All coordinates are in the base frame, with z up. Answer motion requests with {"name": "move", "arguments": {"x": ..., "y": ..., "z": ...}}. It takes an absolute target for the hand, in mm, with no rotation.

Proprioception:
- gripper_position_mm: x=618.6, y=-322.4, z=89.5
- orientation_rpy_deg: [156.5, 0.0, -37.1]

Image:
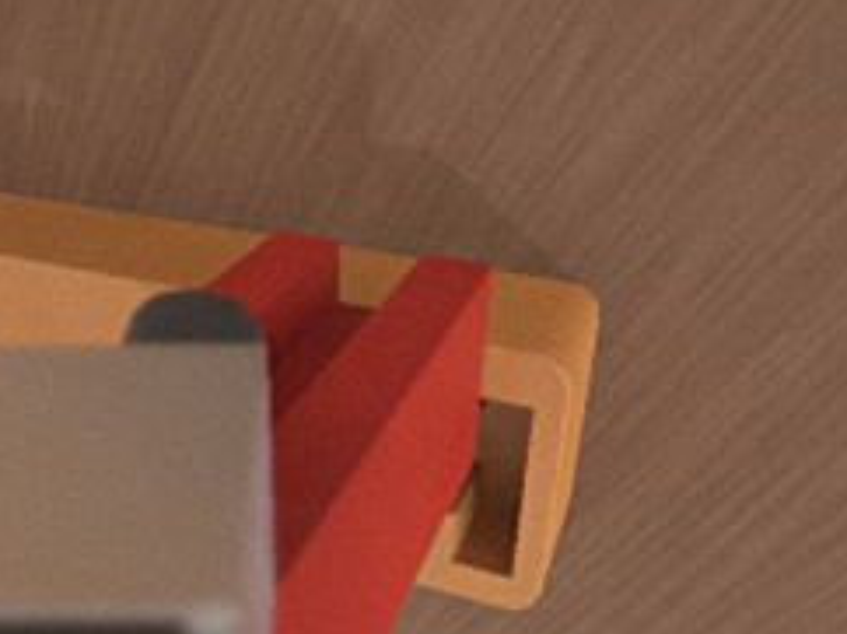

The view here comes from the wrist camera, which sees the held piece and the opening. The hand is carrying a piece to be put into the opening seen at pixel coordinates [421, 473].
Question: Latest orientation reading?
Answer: [156.5, 0.0, -37.1]
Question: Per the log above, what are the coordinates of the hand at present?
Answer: x=618.6, y=-322.4, z=89.5
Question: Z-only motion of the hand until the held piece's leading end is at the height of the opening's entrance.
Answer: {"name": "move", "arguments": {"x": 618.6, "y": -322.4, "z": 87.9}}
